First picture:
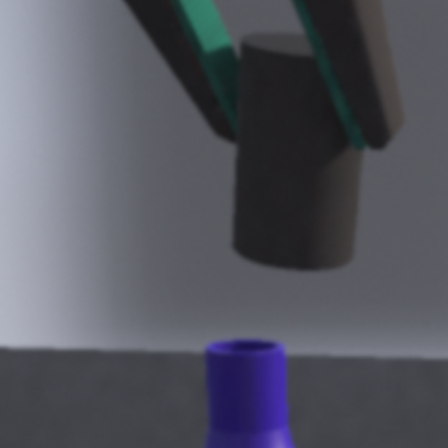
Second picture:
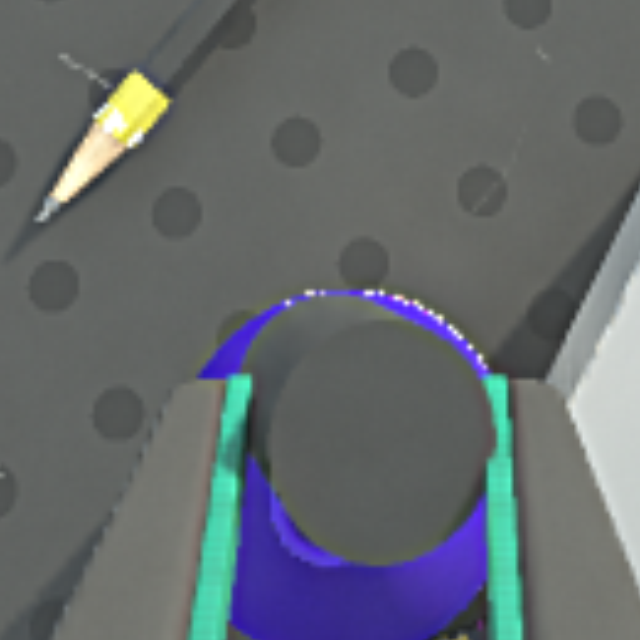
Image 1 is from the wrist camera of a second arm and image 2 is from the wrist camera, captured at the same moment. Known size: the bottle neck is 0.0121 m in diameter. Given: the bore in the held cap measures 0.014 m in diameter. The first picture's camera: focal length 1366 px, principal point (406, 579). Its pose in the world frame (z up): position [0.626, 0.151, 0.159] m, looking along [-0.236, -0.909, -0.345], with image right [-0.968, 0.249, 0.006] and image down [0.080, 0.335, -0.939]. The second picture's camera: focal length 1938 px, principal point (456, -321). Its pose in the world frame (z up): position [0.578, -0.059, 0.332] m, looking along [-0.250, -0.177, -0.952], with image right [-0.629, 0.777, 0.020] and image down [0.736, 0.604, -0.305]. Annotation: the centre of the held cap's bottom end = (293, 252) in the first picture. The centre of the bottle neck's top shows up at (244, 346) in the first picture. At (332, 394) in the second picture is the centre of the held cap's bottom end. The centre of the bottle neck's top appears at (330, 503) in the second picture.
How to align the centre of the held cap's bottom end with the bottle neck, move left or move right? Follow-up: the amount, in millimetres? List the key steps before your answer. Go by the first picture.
Leading end at (293, 252), bottle neck at (244, 346)
Gap along the axis ≈ 12.9 mm
Pushed straight on, it lands at (294, 336)
Its miss has a component of 50.3 px right
Scale that way ≈ 6.53 px/mm
Offset = 50.3 / 6.53 = 7.7 mm
=> Left, 7.7 mm

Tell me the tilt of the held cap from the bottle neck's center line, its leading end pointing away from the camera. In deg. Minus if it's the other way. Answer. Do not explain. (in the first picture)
10

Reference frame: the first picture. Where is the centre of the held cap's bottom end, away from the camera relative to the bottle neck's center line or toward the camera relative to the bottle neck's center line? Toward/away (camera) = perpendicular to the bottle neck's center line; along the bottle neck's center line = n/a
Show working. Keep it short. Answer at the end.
Leading end at (293, 252), bottle neck at (244, 346)
Gap along the axis ≈ 12.9 mm
Pushed straight on, it lands at (294, 336)
Its miss has a component of 9.0 px away from the camera
Scale that way ≈ 1.18 px/mm
Offset = 9.0 / 1.18 = 7.6 mm
=> Away
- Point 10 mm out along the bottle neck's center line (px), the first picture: (242, 278)
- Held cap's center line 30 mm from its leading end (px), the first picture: (306, 45)
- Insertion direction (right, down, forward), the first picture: [-0.01, 0.94, 0.34]
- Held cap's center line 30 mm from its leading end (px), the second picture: (383, 440)
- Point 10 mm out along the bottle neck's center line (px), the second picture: (325, 514)
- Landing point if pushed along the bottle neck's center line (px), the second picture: (337, 388)

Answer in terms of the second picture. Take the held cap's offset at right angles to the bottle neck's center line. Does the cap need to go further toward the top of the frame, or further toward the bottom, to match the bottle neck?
Further toward the bottom
